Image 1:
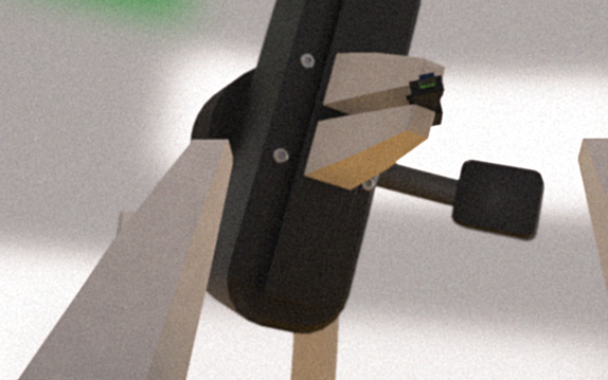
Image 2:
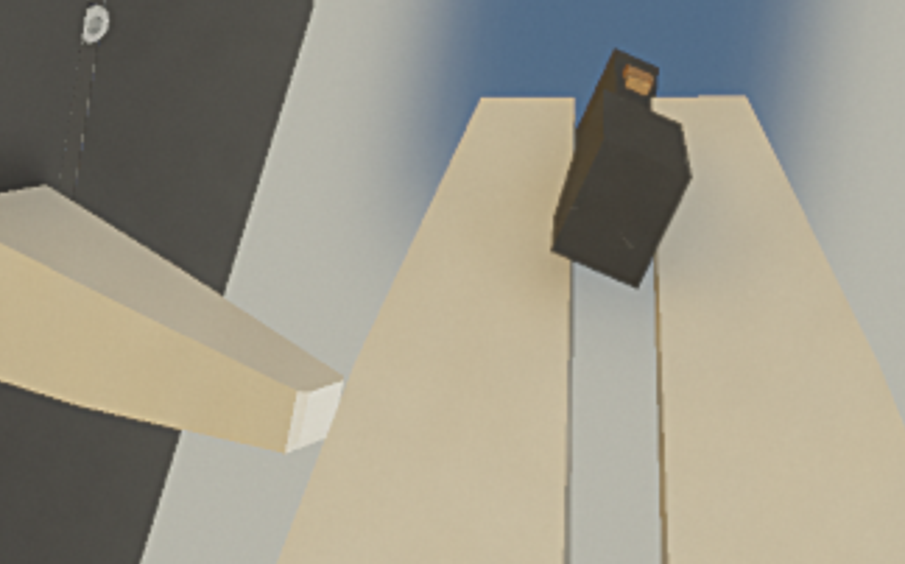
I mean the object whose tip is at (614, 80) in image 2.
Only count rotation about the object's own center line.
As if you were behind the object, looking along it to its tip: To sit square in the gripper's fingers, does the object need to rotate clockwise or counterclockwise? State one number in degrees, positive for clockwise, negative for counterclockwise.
-25
